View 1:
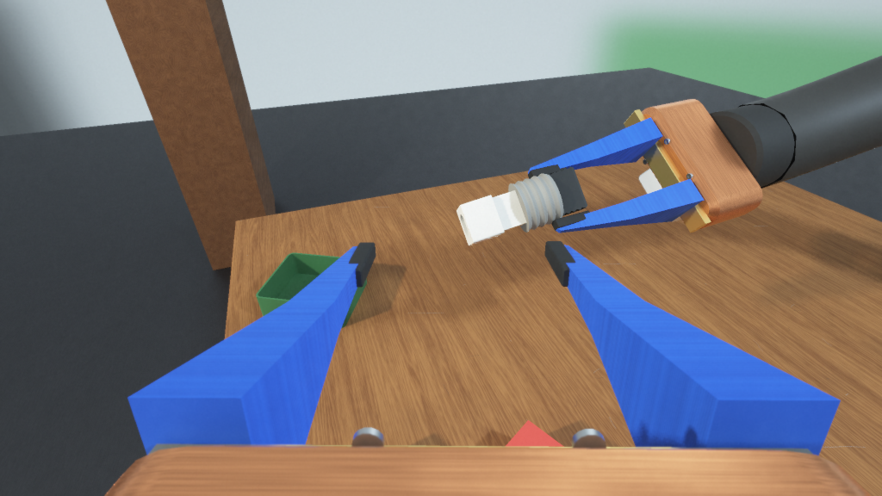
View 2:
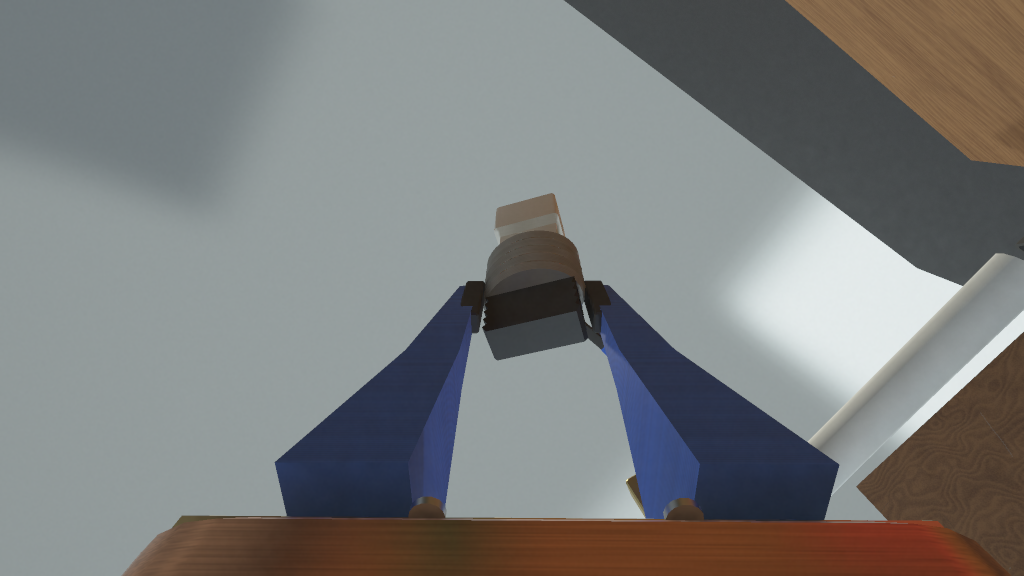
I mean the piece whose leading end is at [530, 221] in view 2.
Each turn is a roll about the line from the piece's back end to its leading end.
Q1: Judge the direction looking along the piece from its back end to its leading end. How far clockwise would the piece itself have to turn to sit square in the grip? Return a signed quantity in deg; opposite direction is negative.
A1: 15
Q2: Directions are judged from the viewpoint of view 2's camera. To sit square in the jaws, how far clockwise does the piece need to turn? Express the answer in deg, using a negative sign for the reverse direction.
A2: 15
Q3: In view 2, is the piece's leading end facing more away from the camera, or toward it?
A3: Away
